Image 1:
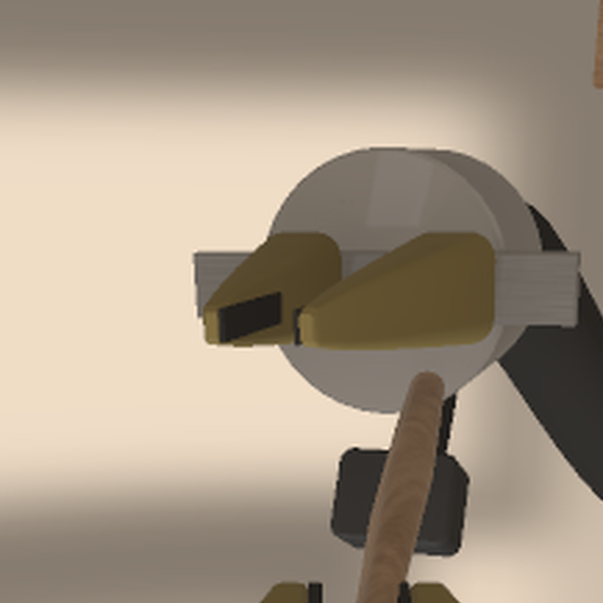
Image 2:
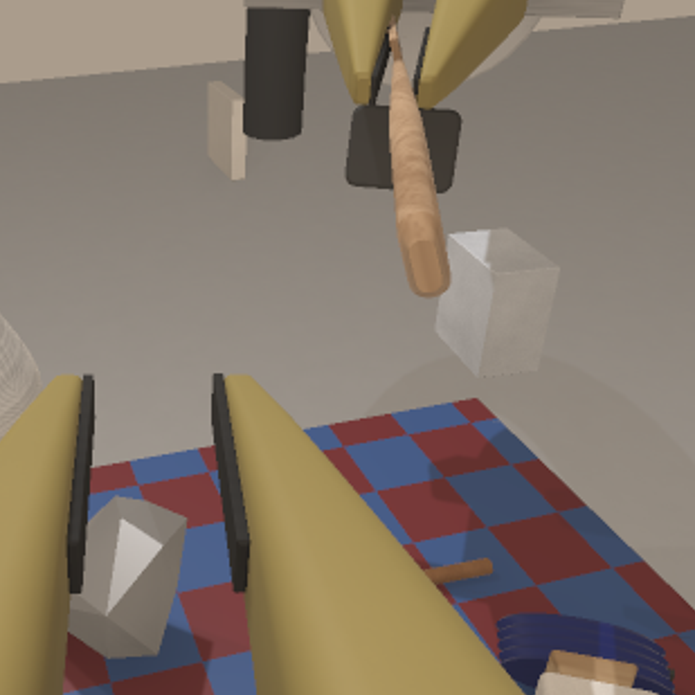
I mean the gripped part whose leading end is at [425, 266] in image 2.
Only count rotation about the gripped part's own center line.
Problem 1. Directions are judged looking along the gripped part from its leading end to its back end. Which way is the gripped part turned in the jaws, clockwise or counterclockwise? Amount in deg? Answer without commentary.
18 degrees counterclockwise

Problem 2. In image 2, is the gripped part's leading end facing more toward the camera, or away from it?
Toward

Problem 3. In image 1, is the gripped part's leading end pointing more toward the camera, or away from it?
Away
